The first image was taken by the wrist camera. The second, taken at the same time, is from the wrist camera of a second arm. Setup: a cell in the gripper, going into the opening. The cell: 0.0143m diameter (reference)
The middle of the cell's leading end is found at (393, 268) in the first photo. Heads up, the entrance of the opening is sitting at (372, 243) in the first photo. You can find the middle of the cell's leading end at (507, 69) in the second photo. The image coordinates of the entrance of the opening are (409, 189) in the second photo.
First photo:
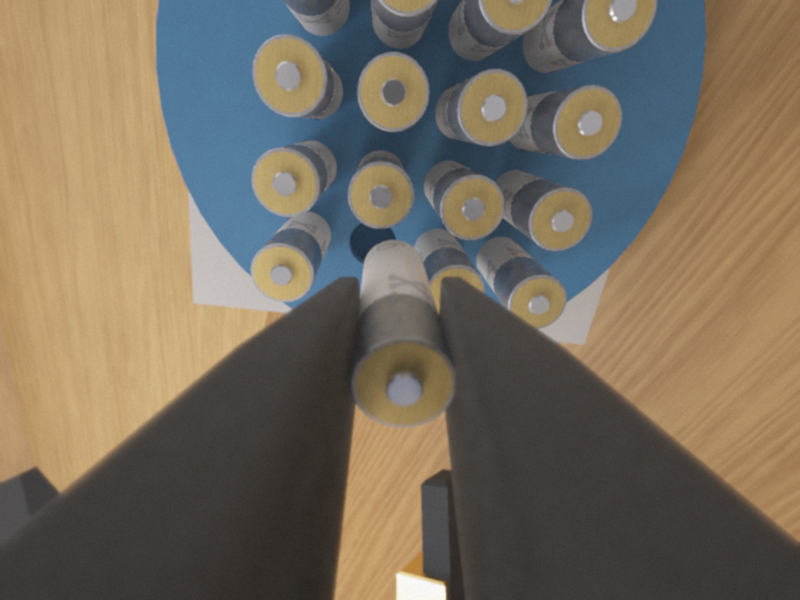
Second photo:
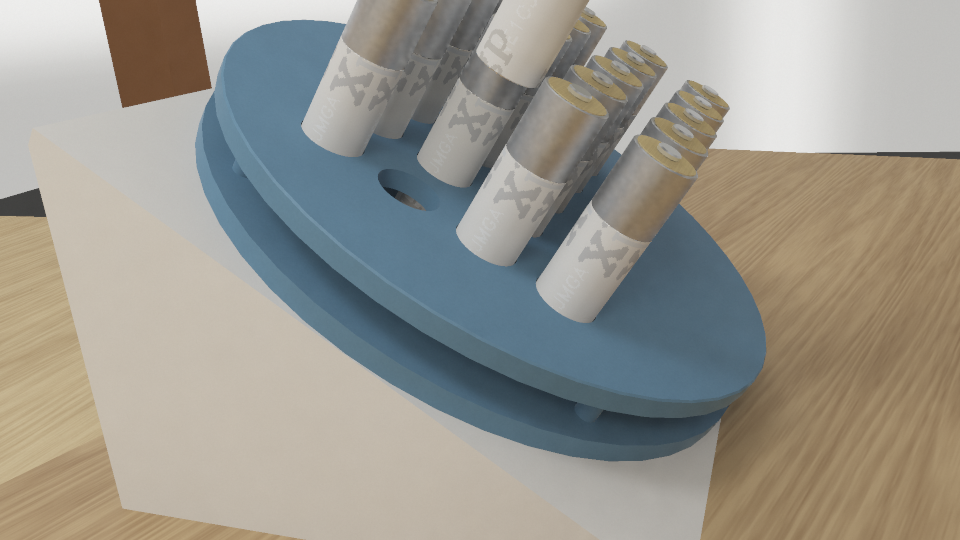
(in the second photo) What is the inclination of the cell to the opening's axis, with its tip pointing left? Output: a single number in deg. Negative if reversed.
0
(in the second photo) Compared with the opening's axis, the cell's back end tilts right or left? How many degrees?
0°
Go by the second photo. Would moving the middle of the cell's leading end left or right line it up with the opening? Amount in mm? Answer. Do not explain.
5.7 mm left
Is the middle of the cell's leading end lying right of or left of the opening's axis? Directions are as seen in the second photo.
right
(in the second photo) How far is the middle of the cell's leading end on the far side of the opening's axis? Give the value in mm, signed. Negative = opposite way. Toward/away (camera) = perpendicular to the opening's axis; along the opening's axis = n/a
+1.9
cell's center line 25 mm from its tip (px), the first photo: (397, 310)
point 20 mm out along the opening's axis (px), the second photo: (451, 110)
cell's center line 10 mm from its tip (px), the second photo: (532, 24)
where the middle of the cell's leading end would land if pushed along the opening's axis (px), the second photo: (434, 199)
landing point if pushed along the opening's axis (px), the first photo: (390, 235)
